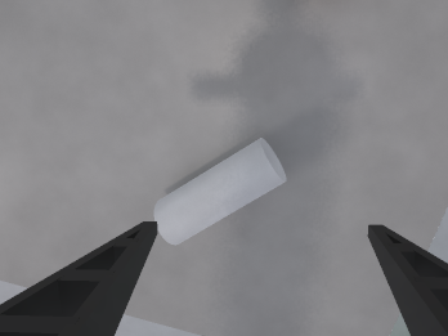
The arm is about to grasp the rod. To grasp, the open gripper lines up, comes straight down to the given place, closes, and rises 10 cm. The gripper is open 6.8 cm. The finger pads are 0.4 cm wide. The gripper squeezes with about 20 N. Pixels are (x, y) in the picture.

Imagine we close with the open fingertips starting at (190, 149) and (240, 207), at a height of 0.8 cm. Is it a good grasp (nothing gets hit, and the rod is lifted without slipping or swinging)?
Yes.
